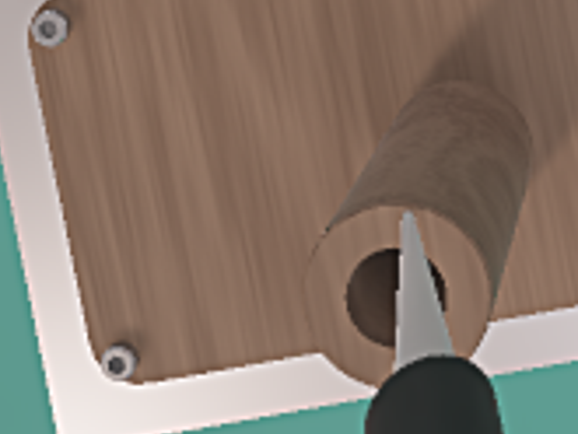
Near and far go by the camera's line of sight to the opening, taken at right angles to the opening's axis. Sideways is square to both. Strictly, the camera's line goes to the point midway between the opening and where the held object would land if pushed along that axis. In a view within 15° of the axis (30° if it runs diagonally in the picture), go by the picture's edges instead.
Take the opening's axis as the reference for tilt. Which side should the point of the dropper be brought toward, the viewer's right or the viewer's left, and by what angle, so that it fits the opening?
The viewer's right, 16°

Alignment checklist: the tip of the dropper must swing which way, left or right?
right

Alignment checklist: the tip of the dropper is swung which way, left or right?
left

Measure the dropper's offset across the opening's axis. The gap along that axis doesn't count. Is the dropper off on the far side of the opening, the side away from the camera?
No
